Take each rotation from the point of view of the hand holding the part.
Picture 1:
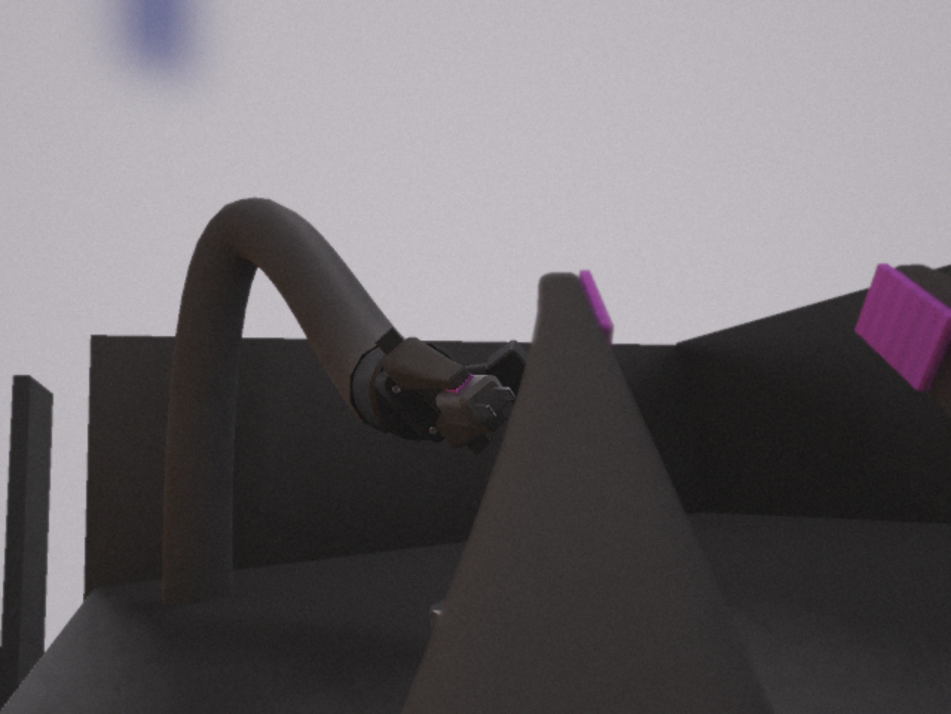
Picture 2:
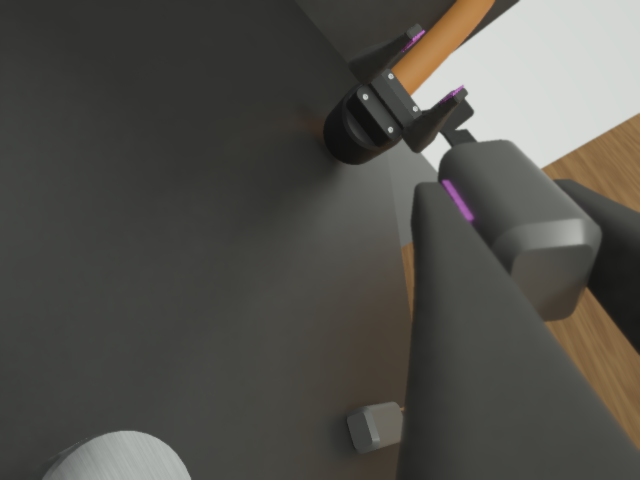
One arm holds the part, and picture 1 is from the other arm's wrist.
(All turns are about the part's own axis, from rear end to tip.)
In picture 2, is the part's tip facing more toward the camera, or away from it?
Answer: away

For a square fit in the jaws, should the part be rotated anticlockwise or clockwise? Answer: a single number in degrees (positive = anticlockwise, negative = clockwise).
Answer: -5.7
